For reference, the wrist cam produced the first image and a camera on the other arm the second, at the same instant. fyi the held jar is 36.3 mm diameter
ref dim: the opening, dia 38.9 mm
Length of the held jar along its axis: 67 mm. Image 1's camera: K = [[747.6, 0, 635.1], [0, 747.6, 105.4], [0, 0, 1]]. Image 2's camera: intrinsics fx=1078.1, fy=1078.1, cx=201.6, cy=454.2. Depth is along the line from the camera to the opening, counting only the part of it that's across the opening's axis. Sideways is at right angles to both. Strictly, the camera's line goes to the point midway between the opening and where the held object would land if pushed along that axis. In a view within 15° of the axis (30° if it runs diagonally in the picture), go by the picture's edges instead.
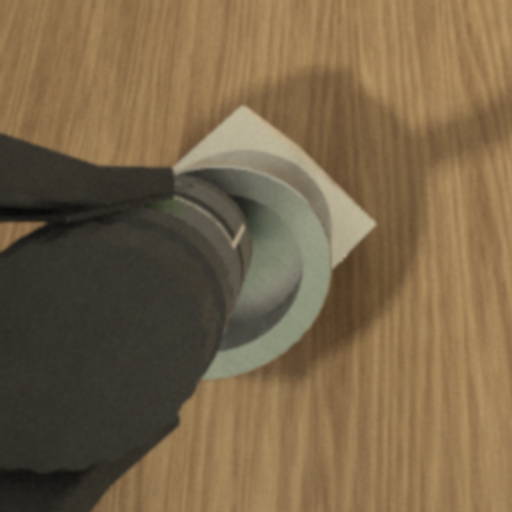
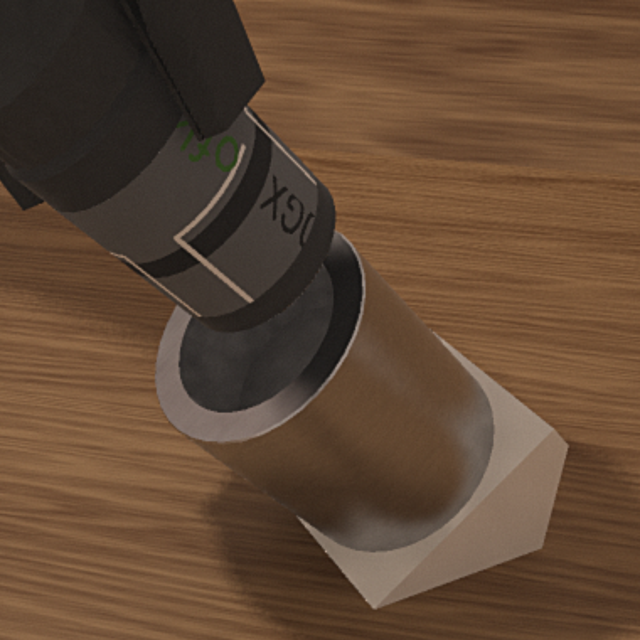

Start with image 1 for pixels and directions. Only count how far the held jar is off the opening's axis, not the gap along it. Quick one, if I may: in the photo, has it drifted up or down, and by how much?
Up, 8 mm
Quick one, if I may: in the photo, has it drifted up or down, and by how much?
Up, 8 mm
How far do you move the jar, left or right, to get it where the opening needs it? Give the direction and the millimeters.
9 mm right
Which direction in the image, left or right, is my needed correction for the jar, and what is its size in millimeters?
Right, 9 mm
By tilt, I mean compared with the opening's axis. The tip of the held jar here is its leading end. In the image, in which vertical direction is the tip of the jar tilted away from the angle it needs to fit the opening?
Up
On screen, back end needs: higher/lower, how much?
Higher, 2°
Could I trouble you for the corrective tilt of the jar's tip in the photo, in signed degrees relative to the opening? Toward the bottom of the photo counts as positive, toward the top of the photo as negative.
+2°
